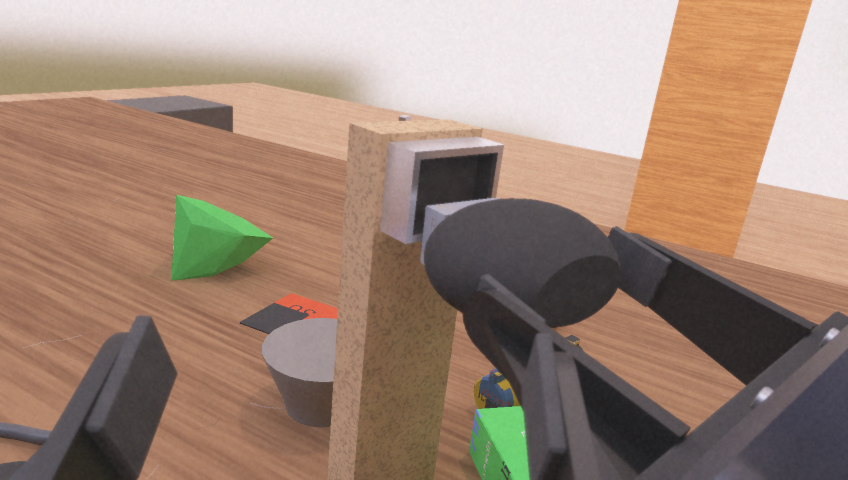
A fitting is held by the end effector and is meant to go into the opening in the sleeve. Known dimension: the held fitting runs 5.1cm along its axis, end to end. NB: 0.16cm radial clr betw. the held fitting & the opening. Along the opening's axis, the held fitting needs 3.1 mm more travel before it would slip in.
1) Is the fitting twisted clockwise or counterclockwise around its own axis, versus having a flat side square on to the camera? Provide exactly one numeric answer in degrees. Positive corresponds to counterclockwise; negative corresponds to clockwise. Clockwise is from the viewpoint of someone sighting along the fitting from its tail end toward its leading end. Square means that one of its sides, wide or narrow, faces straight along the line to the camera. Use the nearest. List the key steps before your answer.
Across its leading end, its midline runs from [454, 253] to [461, 201]
Square to the camera, that would run from [445, 252] to [470, 203]
So it's rolled about 27° counterclockwise
Final answer: 27
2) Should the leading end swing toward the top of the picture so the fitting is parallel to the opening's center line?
No
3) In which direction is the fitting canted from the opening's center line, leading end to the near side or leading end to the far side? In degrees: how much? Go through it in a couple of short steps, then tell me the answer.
If it were straight, the fitting would be seen about 50° from end-on
It's seen about 44° from end-on
Its tail end leans 50 - 44 = 6° to the near side, so its leading end points to the far side
Final answer: Far side, 6 deg
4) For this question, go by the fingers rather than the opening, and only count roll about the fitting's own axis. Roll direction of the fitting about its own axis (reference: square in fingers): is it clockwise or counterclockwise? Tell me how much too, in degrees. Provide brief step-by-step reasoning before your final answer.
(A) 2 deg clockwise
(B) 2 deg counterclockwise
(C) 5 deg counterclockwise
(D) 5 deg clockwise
Across its leading end, its midline runs from [454, 253] to [461, 201]
Square in the fingers, that would run from [456, 253] to [459, 202]
So it's rolled about 5° clockwise
Final answer: D
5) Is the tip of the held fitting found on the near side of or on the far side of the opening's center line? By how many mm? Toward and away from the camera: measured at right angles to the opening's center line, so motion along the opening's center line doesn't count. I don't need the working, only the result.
Far side, 3.6 mm
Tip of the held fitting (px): [457, 228]
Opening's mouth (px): [456, 192]
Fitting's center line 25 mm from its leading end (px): [511, 255]
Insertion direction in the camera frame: [-0.66, -0.33, 0.68]
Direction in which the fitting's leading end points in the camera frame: [-0.58, -0.34, 0.74]
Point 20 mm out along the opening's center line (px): [503, 210]
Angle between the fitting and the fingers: 14 deg
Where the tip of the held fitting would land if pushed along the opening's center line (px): [451, 225]
